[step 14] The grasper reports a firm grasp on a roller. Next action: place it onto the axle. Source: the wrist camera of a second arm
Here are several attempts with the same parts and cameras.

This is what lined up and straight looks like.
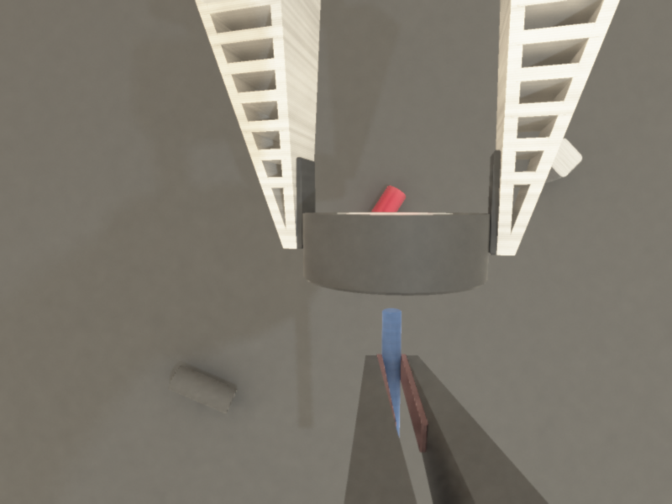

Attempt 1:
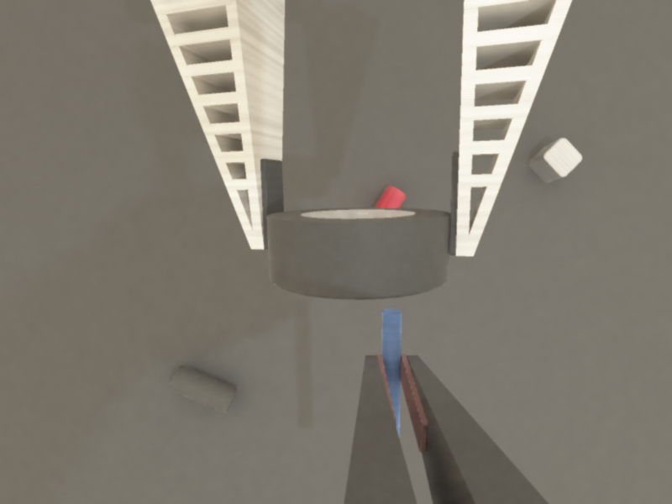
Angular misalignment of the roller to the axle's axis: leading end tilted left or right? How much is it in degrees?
Right, 1 degree
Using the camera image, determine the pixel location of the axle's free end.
(391, 310)
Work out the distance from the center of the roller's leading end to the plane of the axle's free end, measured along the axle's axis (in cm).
1.08 cm

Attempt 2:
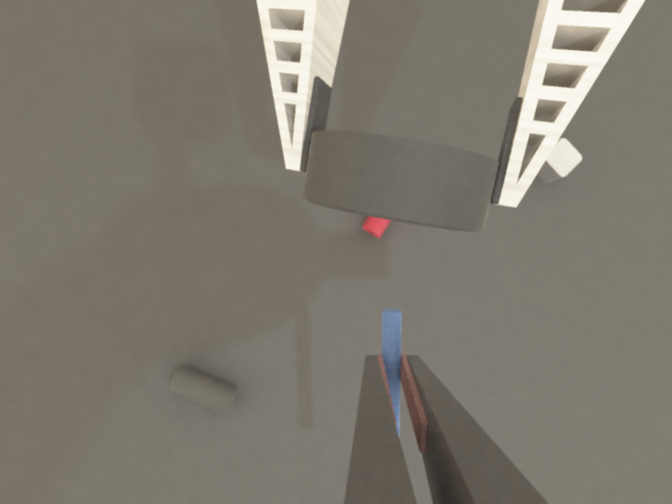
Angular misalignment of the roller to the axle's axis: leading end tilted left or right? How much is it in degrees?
Left, 10 degrees
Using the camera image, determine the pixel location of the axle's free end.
(391, 310)
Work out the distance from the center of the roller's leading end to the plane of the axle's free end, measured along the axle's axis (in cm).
3.01 cm

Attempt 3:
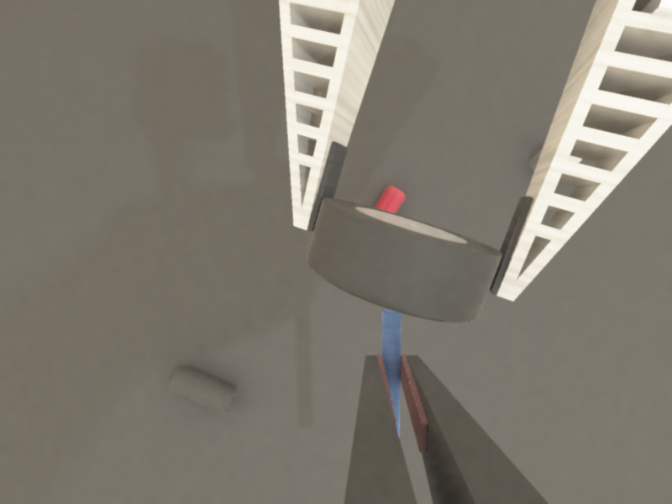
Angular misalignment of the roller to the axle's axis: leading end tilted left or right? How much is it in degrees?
Left, 17 degrees
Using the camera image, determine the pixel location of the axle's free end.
(391, 310)
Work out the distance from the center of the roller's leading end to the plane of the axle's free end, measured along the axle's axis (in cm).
0.84 cm

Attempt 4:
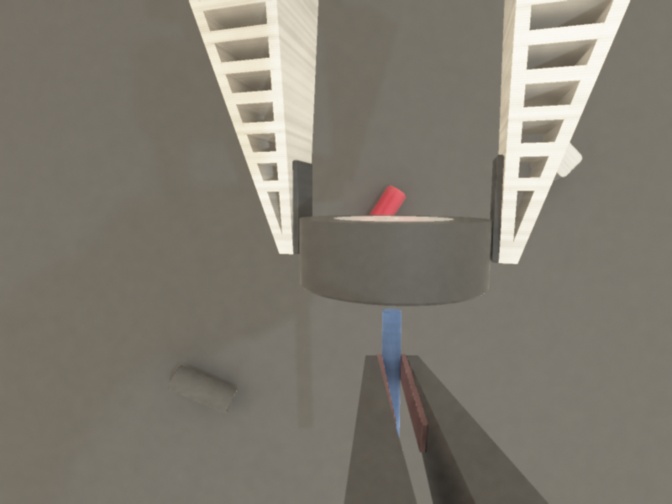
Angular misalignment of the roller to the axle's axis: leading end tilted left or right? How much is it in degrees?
0 degrees
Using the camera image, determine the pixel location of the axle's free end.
(391, 310)
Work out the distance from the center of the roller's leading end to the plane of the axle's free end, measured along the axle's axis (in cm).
0.94 cm

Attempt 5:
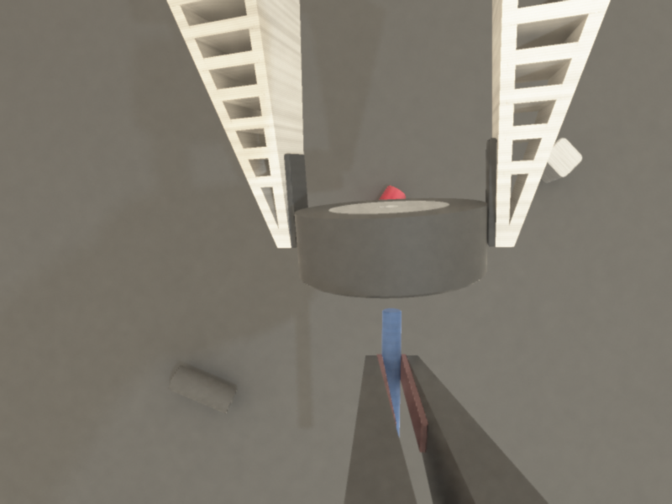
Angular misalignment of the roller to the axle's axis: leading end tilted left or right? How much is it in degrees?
Right, 3 degrees
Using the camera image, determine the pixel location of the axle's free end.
(391, 310)
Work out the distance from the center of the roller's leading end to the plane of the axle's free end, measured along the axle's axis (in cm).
1.30 cm

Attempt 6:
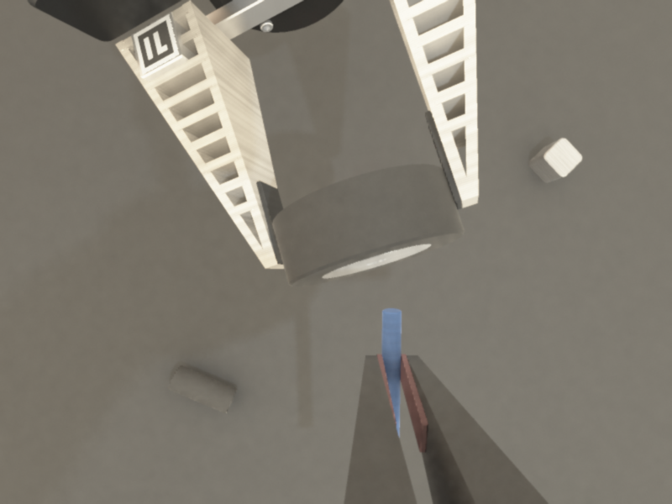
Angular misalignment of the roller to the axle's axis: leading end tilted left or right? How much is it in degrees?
Right, 18 degrees
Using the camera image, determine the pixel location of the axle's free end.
(391, 310)
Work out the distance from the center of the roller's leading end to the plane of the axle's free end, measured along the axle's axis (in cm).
1.53 cm

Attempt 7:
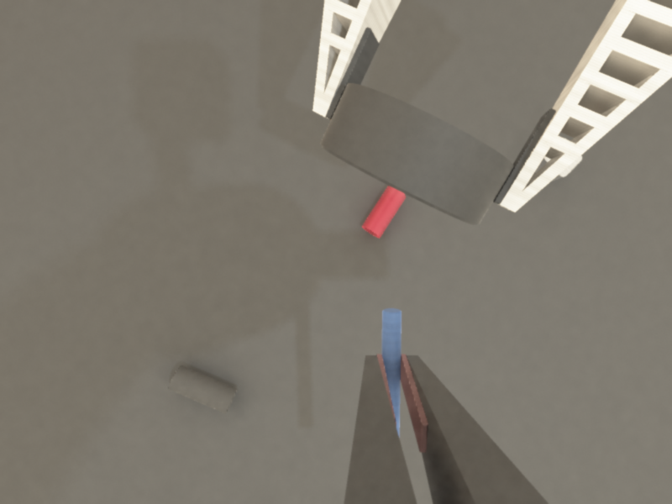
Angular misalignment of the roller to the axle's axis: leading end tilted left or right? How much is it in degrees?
Left, 27 degrees
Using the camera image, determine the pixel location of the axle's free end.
(391, 310)
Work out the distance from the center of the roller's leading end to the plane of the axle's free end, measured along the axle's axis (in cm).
3.96 cm
